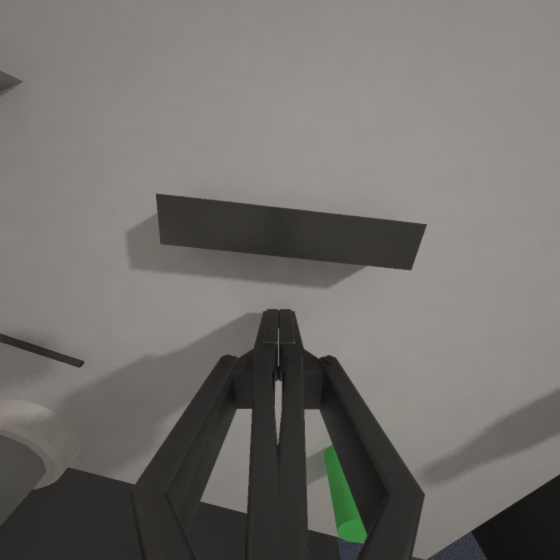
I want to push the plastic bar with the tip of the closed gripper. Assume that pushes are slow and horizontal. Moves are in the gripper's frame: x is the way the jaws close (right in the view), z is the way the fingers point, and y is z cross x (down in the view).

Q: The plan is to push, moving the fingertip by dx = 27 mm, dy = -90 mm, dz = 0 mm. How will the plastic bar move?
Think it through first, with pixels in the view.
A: The push goes from [278, 325] to [332, 174].
In the view, it goes mostly up.
The center of mass is at [290, 230].
The push's line passes right of the center of mass.
Pushing up, right of the center of mass, turns it counterclockwise.
Answer: It slides, and turns counterclockwise by about 35° (seen from above).

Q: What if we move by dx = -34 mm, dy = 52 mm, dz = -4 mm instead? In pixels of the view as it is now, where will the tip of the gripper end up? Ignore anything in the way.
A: [232, 390]

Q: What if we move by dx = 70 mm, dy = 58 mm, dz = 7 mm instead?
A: [367, 383]
